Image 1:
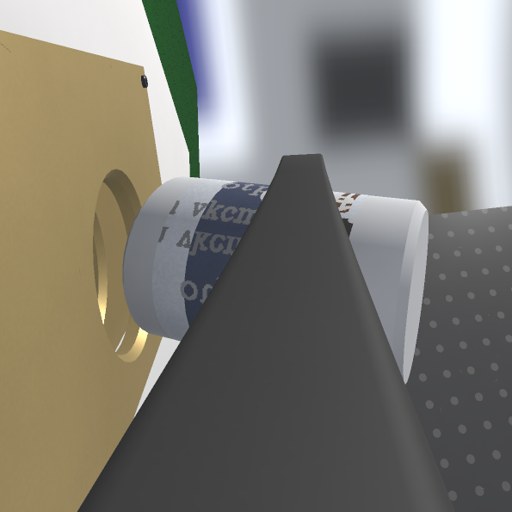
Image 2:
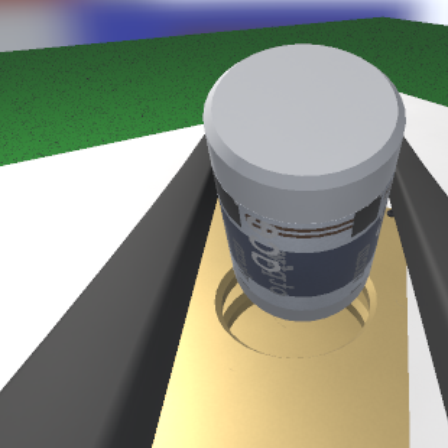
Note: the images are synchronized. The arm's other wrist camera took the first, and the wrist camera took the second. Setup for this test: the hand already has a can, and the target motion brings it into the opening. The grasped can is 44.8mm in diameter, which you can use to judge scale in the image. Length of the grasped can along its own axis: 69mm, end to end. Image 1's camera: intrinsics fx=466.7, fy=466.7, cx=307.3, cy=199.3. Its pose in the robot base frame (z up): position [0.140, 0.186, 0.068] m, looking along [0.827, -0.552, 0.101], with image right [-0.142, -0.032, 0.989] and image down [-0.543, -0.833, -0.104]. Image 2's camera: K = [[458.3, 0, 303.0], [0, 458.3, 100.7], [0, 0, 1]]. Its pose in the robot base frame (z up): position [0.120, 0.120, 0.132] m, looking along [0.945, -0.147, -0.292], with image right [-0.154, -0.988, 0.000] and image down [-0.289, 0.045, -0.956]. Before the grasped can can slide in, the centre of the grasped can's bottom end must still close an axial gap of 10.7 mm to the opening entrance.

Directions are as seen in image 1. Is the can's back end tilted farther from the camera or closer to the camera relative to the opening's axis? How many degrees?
closer, 24°
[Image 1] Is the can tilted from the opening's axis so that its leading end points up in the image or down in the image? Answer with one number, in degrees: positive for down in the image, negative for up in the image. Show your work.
Leading end at [172, 253]
50 mm back along its center line: [341, 281]
If it were straight, that would be at [344, 234]
The difference has a component of 43.6 px down in the image
At about 3.68 px/mm, that's 43.6 / 3.68 = 11.8 mm
Its back end leans asin(11.8 / 50) = 14° that way, so its leading end points up in the image
Final answer: -14
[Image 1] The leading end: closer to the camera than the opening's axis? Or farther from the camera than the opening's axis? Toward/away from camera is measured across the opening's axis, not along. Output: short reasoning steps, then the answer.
Image 1: leading end at [172, 253], opening at [128, 263]
Image 2: leading end at [302, 252], opening at [296, 292]
Let g be the gap along the axis, d the offset away from image 1's camera, and s the offset downward in image 1
s ≈ -1.2 mm
In image 1 it looks 11.9 mm out along the axis: 0.96 g + 0.27 d = 11.9
In image 2 it looks 2.1 mm across the axis (right is positive): 0.51 d + 0.86 s = 2.1
Solving: g = 10.7 mm, d = 6.1 mm
Final answer: farther
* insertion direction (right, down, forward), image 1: [-0.99, 0.10, -0.10]
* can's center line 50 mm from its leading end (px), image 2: [303, 154]
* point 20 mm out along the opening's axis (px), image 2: [295, 237]
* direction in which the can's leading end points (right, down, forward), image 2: [-0.01, 0.72, 0.70]
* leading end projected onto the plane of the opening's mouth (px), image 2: [302, 280]
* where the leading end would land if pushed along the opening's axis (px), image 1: [133, 258]
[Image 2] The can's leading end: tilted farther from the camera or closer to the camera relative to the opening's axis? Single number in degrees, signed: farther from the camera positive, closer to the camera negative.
27
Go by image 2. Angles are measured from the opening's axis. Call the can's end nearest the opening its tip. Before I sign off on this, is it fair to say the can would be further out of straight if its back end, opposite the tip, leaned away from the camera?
No
